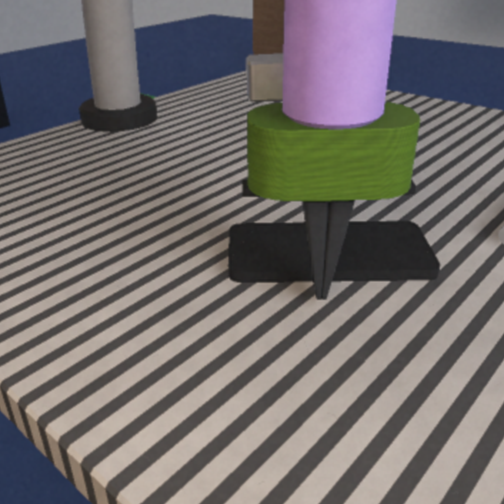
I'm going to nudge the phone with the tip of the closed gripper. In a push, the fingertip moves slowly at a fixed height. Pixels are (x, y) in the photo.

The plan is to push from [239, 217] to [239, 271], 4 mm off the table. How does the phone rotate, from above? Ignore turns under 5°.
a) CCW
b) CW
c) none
a
